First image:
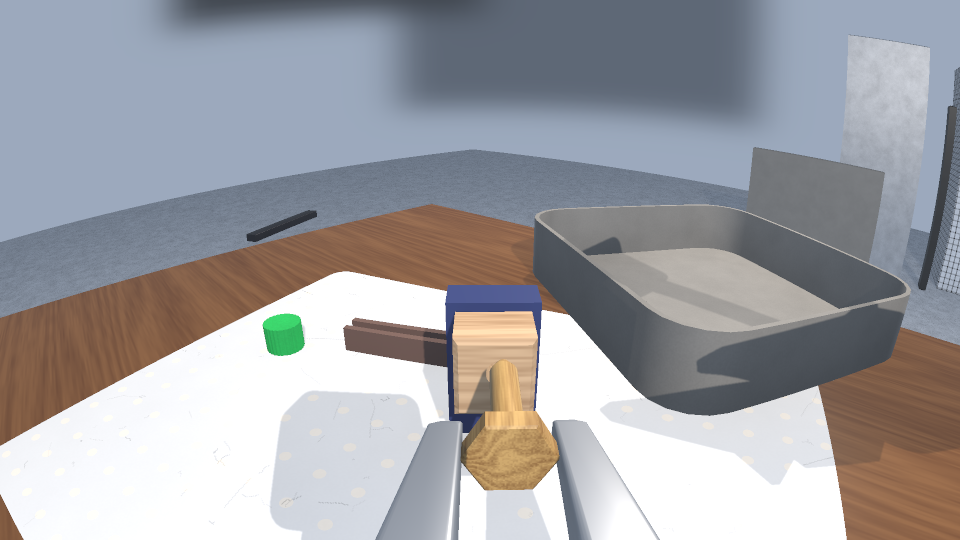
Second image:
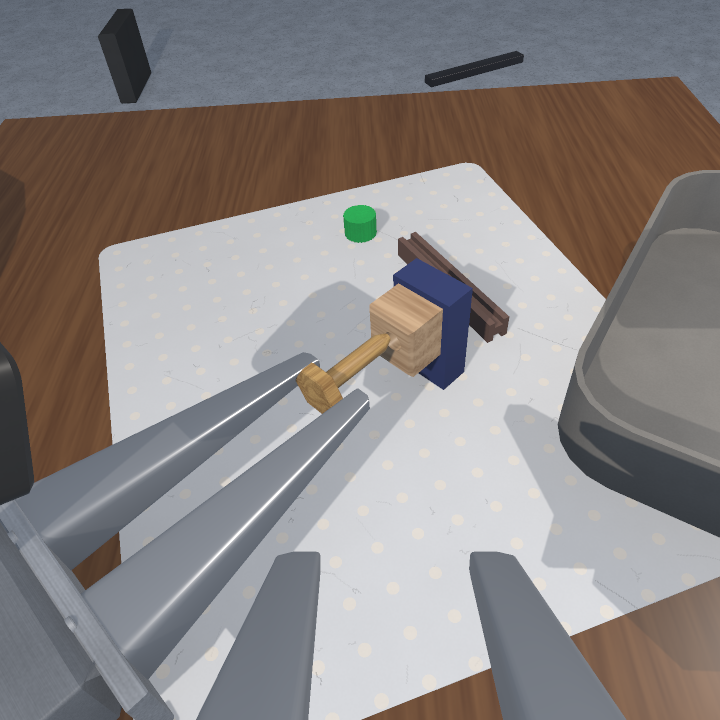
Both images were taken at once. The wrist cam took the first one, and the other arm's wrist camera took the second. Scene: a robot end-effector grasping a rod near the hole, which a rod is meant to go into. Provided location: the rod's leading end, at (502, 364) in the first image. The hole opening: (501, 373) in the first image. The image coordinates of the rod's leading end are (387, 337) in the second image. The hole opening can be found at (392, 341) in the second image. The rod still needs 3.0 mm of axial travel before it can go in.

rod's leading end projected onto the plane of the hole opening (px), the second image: (392, 333)
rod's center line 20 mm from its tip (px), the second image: (348, 367)
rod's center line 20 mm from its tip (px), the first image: (506, 410)
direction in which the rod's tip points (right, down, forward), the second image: [0.70, -0.55, 0.45]

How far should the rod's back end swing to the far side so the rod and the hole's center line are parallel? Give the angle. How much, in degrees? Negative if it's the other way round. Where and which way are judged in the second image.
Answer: 0
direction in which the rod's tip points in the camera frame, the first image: [0.00, -0.34, 0.94]
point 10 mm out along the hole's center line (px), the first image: (503, 394)

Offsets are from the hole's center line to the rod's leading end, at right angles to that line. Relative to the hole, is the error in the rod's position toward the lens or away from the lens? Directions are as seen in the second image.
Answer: Toward the lens

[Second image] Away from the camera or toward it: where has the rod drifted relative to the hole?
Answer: Toward it
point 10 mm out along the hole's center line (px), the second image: (374, 355)
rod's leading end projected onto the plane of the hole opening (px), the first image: (502, 359)

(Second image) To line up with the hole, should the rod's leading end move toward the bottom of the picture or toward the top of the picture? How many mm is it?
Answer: 2.5 mm down

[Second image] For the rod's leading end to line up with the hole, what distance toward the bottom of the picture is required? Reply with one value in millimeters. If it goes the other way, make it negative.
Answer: +2.5
